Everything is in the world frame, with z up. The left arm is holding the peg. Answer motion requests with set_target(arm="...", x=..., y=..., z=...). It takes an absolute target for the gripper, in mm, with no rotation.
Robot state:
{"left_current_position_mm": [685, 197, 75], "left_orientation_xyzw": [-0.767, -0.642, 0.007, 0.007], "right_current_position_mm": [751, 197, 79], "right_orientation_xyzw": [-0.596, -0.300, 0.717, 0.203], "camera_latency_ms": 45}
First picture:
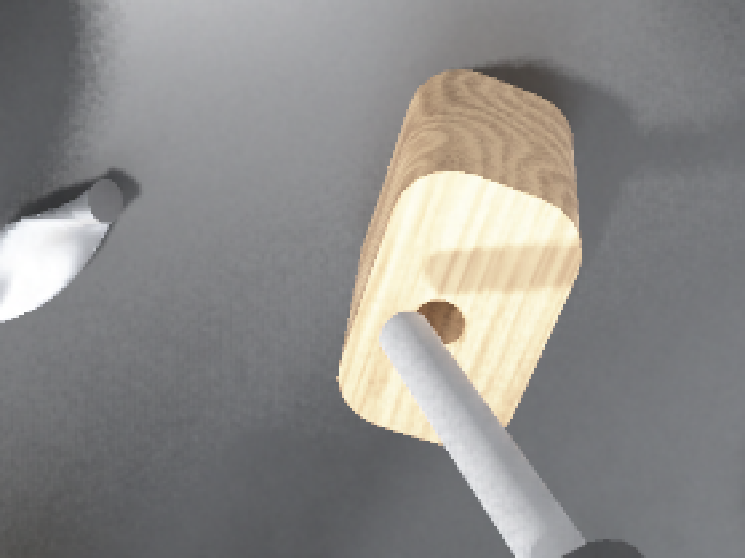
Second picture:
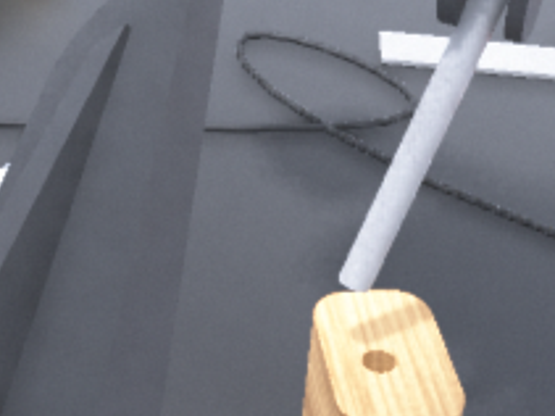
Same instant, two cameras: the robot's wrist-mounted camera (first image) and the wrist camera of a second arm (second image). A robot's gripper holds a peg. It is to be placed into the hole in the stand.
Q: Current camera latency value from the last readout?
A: 45 ms
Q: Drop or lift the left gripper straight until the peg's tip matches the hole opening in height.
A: set_target(arm="left", x=685, y=197, z=64)
